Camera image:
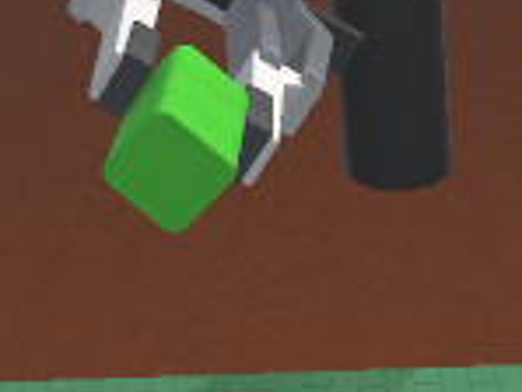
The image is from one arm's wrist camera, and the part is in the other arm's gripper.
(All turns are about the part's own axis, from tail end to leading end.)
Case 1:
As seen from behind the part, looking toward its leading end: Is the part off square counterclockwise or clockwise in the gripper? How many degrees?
Counterclockwise, 10°

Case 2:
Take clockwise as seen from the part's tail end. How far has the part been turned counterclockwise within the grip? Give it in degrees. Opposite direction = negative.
10
